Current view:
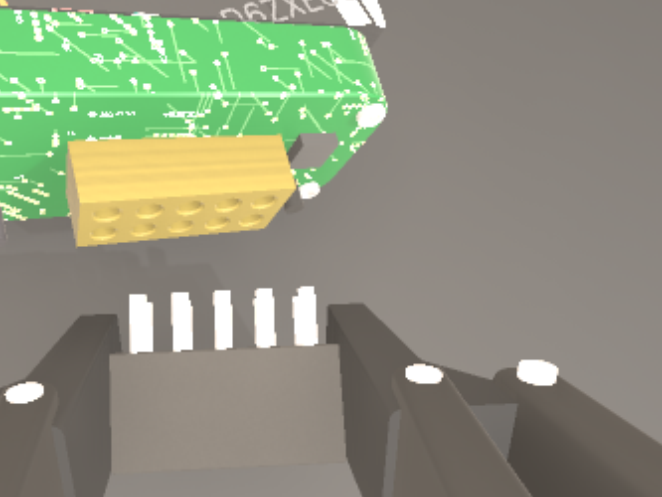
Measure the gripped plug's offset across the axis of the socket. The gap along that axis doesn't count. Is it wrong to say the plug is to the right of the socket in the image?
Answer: No
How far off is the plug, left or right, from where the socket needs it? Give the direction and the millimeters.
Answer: 3.3 mm right
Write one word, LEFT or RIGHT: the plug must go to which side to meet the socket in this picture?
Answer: LEFT
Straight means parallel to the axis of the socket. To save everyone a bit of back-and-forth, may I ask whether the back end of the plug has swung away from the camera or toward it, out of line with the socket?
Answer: Away
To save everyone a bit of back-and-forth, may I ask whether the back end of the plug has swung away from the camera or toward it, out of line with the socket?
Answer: Away
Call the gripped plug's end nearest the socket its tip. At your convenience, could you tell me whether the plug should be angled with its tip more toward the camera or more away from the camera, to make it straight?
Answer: Away
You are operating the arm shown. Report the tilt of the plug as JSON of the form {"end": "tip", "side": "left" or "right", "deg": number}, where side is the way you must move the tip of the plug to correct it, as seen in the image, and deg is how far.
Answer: {"end": "tip", "side": "left", "deg": 11.2}
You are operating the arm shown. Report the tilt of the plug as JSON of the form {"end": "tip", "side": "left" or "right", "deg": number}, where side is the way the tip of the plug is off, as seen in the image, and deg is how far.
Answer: {"end": "tip", "side": "right", "deg": 11.2}
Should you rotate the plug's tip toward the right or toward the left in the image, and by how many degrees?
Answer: Toward the left, 11.2°
